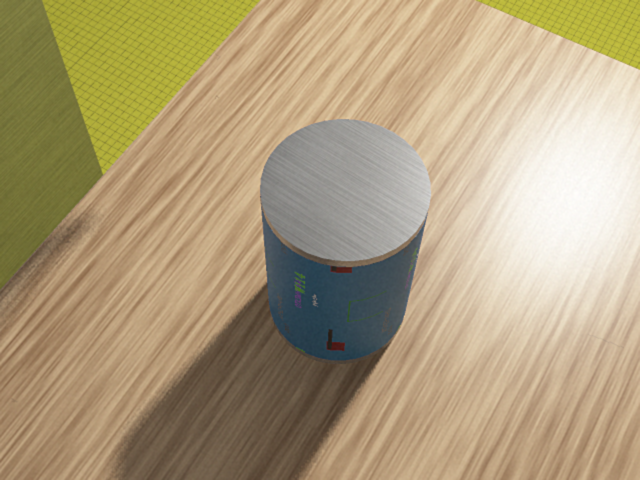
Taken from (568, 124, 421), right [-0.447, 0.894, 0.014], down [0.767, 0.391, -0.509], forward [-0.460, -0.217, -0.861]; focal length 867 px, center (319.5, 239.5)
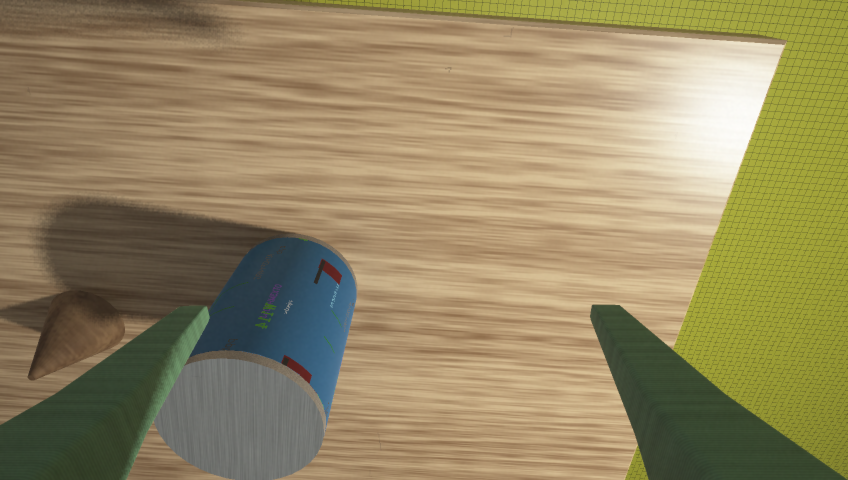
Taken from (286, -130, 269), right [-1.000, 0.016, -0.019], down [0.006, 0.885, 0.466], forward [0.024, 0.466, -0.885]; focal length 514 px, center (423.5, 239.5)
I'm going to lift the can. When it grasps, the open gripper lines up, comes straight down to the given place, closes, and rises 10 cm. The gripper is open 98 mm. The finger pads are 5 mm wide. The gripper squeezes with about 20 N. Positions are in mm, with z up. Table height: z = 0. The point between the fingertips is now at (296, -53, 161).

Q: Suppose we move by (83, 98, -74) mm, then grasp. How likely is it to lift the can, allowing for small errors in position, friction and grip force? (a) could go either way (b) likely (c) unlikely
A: b

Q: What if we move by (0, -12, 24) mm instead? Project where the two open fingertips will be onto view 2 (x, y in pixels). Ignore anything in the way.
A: (151, 332) and (630, 332)
